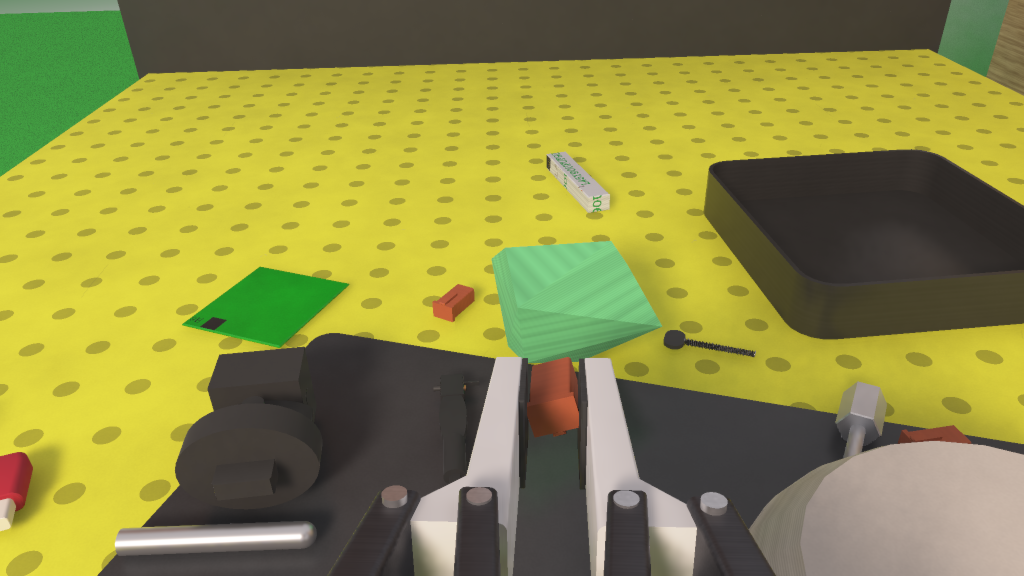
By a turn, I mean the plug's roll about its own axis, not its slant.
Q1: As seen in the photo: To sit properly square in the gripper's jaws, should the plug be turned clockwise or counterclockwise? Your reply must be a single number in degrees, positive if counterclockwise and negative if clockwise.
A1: -16.2

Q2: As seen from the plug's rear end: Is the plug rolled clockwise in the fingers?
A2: No

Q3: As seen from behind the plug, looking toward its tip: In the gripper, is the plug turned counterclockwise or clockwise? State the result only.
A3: Counterclockwise
